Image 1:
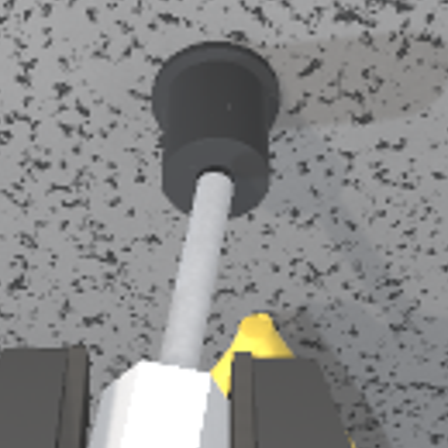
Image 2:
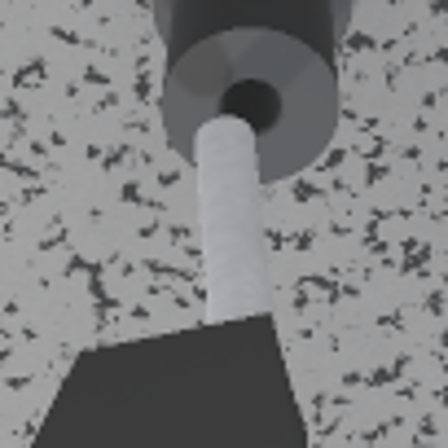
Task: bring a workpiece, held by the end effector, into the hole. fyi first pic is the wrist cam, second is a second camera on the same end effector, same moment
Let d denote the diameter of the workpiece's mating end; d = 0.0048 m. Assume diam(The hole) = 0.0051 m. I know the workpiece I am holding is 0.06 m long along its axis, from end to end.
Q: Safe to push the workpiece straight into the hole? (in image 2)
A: Not yet. Tilt the workpiece's tail end 5° left and 7° toward the camera, pivoting on its tip. Move the workpiece 2.1 mm right and 0.7 mm toward the camera. Then guide it straight in.
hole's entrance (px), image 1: (215, 180)
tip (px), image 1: (215, 185)
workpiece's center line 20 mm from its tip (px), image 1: (192, 297)
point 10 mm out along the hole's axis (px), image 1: (215, 230)
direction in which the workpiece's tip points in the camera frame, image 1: [0.17, -0.79, 0.58]
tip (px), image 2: (224, 139)
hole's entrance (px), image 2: (250, 107)
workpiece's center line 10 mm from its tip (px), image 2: (233, 231)
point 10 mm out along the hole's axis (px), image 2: (249, 181)
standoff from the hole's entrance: 3.5 mm
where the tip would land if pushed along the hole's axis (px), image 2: (225, 114)
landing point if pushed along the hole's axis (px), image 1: (215, 168)
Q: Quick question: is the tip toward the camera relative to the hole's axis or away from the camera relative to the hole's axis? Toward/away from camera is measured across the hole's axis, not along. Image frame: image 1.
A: toward
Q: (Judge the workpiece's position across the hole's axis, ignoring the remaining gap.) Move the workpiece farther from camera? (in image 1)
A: Yes
